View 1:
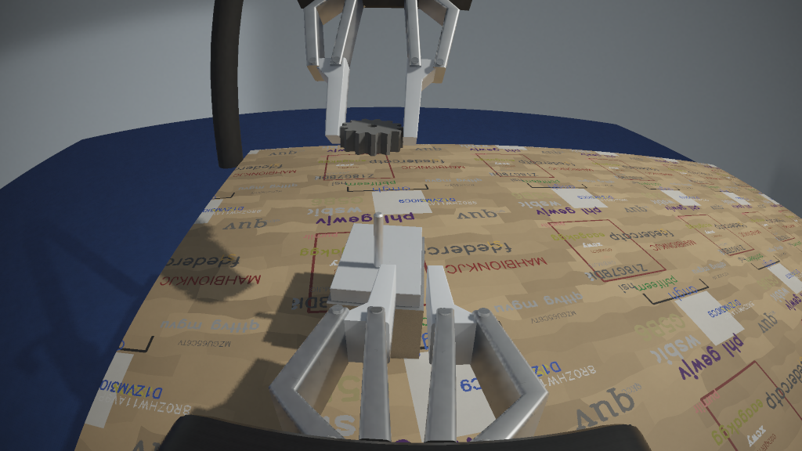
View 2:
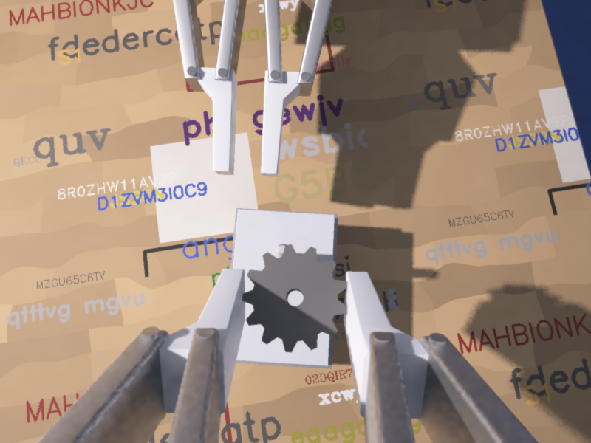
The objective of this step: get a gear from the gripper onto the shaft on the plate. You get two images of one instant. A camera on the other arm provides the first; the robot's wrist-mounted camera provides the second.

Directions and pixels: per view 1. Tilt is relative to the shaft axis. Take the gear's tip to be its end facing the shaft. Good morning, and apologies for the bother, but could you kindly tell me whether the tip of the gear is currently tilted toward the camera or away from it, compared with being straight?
Away
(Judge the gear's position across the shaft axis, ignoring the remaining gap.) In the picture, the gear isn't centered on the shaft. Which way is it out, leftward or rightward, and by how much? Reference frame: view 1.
Leftward, 4.3 mm
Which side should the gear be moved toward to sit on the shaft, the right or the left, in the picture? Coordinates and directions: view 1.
right
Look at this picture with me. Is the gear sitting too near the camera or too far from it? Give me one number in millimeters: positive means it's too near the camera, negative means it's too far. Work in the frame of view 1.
-23.5 mm
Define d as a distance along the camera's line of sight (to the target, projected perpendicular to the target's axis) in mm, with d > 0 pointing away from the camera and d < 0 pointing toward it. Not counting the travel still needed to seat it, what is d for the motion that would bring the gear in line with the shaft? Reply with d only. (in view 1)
-23.5
